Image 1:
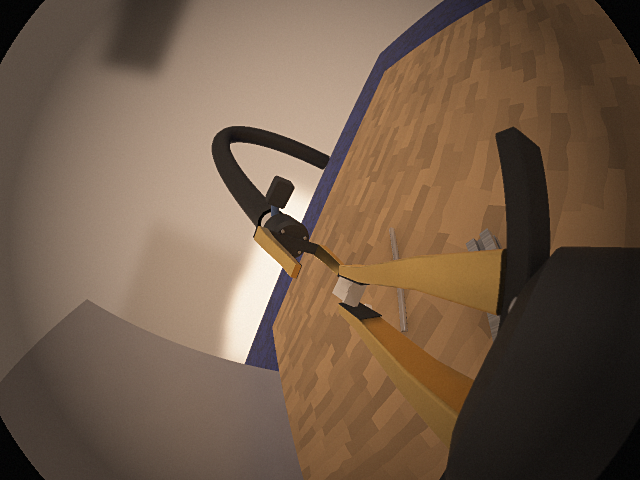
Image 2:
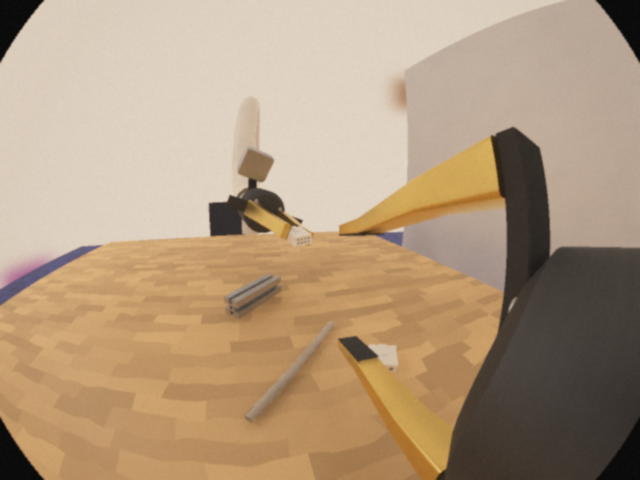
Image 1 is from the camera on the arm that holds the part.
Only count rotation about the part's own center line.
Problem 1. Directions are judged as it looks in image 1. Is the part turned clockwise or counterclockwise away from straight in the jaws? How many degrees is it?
clockwise, 26.3°
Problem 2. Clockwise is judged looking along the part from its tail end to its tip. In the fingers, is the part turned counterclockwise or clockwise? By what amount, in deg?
clockwise, 26.3°
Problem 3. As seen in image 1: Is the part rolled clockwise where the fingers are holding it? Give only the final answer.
yes
